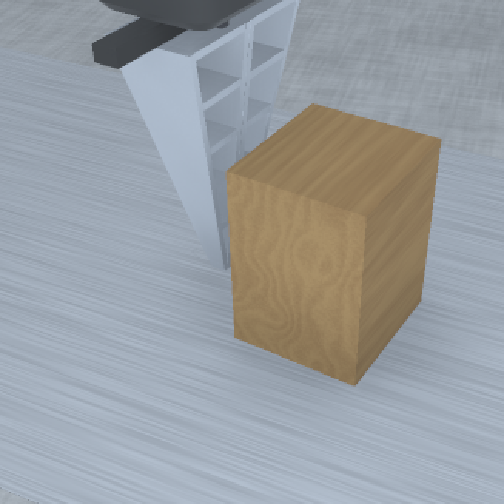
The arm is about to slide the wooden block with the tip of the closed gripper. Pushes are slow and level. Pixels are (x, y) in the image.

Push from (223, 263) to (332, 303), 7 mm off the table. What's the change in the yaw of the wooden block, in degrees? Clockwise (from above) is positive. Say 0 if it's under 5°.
0

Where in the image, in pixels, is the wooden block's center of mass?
(333, 242)

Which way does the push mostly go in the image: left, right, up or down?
right
